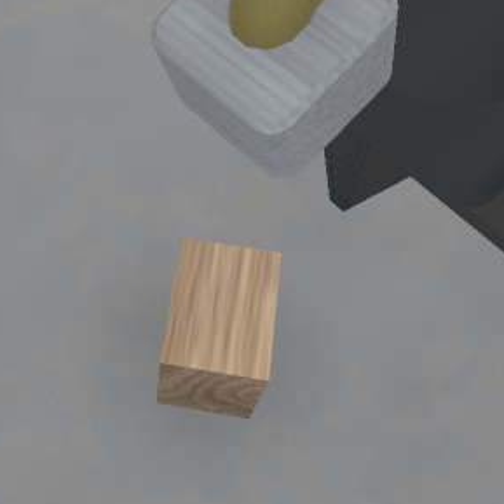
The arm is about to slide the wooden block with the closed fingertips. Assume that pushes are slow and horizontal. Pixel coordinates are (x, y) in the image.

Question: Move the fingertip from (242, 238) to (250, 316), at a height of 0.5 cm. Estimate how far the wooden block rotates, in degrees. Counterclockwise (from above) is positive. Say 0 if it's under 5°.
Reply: -37
